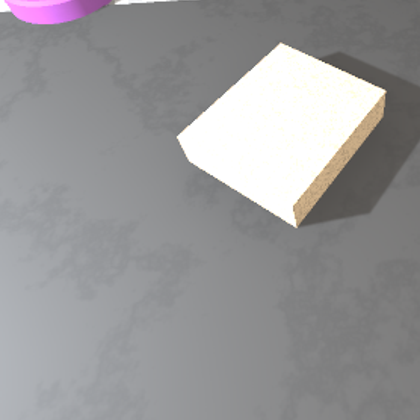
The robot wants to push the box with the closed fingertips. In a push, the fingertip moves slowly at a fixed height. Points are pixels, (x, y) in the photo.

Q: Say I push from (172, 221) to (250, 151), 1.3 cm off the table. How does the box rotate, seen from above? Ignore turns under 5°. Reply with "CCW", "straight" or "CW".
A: straight
